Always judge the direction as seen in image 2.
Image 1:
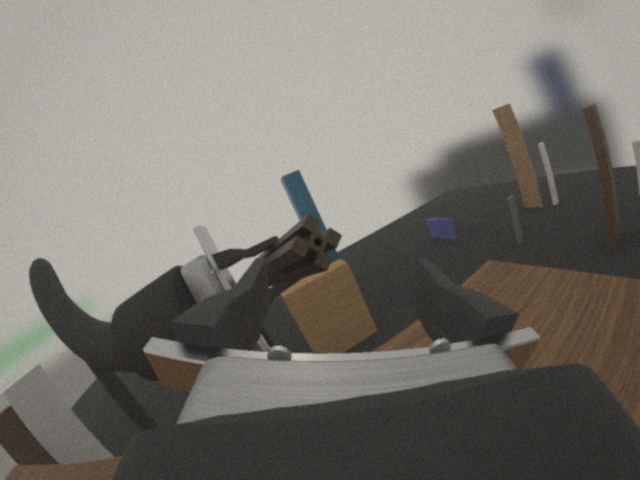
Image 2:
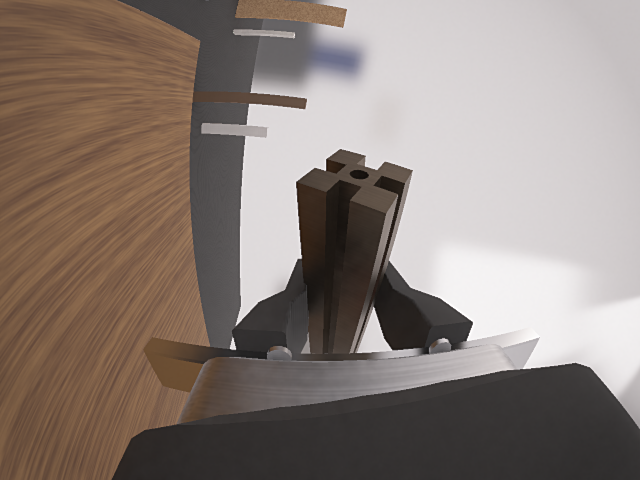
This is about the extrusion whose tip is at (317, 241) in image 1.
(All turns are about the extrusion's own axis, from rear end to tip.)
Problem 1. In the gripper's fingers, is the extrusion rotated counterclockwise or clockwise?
clockwise
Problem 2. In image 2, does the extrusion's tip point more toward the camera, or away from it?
away
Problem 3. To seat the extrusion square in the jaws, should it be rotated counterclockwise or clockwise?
counterclockwise
